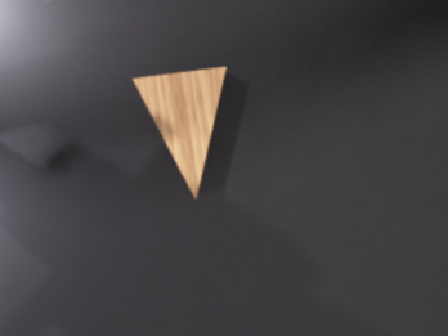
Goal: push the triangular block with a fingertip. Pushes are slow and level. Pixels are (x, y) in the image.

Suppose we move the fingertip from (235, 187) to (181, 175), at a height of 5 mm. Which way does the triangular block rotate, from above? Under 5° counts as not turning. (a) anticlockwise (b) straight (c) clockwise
c
